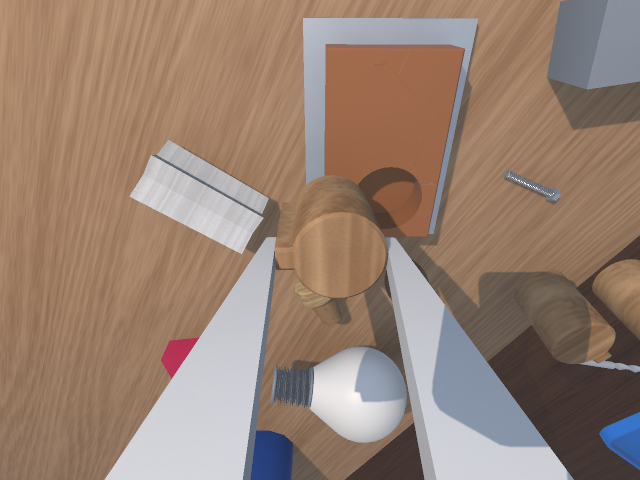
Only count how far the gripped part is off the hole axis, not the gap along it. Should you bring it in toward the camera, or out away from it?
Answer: Out away from it
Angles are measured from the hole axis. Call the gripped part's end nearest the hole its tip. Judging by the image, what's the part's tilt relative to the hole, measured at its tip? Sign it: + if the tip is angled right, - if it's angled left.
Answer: -4°
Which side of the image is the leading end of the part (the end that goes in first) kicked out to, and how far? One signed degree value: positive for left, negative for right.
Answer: 4°
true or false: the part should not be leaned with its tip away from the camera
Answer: true
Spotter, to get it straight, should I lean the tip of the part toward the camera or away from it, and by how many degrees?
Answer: Toward the camera, 7°
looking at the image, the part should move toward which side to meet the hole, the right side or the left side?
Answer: the right side
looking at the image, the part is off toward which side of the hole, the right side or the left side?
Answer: the left side
